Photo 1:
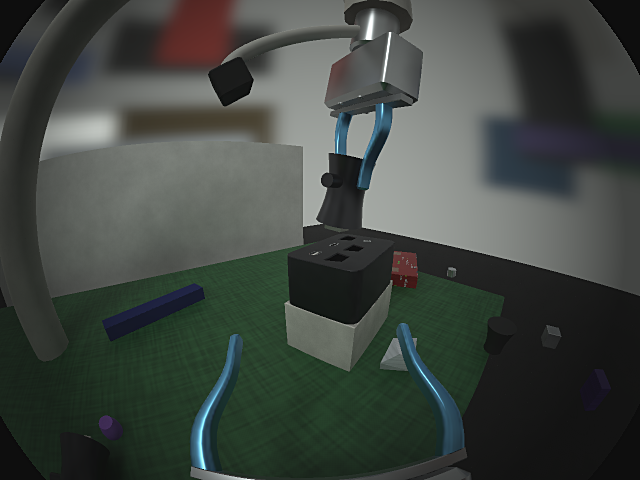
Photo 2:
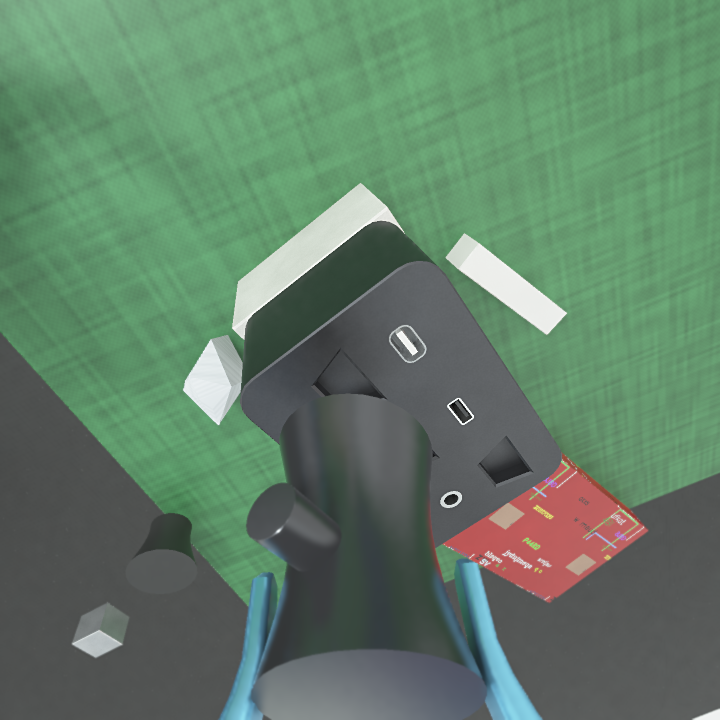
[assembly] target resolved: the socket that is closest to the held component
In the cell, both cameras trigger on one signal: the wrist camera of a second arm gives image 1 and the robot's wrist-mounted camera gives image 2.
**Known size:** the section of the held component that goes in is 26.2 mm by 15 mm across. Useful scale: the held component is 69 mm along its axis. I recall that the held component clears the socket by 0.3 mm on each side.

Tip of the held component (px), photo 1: [338, 229]
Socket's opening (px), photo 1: [338, 257]
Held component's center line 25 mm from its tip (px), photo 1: [343, 203]
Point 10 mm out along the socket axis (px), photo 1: [338, 248]
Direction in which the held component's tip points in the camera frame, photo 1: [-0.18, 0.93, 0.31]
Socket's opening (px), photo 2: [346, 388]
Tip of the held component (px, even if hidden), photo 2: [356, 436]
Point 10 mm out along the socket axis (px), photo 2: [350, 404]
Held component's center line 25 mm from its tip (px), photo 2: [360, 506]
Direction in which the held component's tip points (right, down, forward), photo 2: [-0.05, -0.61, 0.79]
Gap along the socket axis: 29.7 mm
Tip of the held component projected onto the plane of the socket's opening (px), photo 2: [342, 385]
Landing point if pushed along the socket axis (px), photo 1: [337, 258]
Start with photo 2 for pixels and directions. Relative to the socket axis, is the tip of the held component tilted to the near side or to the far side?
Near side
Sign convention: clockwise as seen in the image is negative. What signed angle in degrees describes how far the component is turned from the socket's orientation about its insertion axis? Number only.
-3
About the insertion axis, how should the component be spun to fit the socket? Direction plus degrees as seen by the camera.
CCW 3°
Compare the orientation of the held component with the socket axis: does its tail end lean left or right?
Left
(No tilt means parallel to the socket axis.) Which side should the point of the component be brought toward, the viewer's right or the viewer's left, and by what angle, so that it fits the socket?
The viewer's left, 9°
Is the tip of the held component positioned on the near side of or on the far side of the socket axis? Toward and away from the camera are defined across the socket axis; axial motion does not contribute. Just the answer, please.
Near side
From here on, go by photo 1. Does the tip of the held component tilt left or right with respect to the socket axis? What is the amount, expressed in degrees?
11° left
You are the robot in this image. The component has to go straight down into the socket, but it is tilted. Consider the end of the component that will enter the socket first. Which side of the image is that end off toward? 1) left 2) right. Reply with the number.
1
